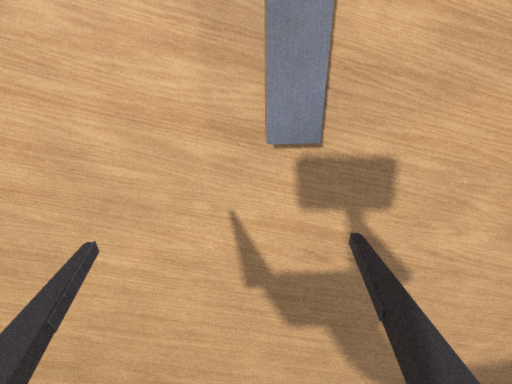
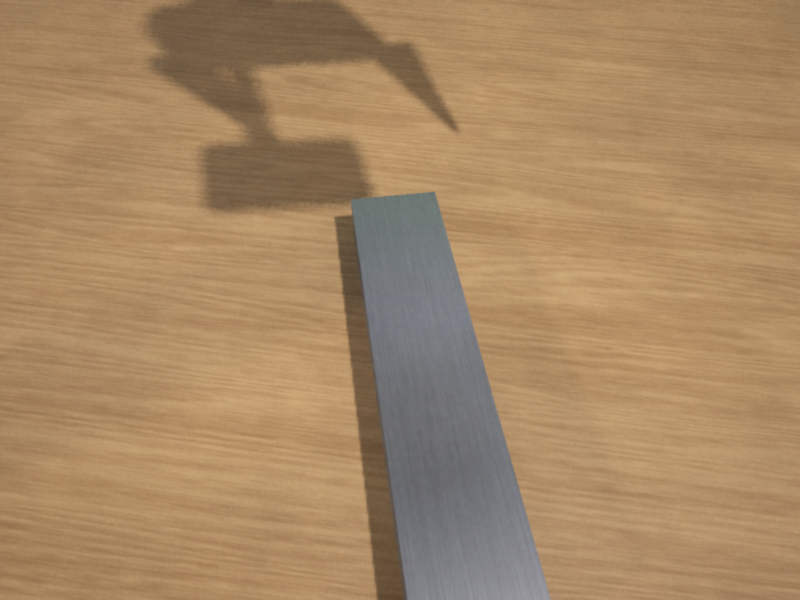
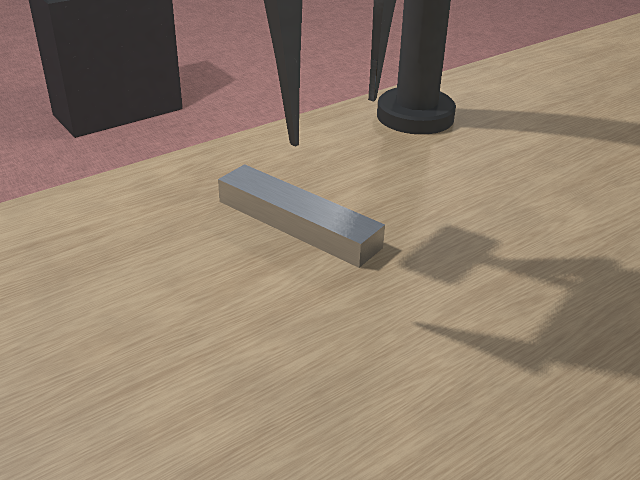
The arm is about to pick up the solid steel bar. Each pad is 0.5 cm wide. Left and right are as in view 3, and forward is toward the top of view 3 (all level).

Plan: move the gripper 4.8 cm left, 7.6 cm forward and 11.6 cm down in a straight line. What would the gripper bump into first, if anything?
Nothing
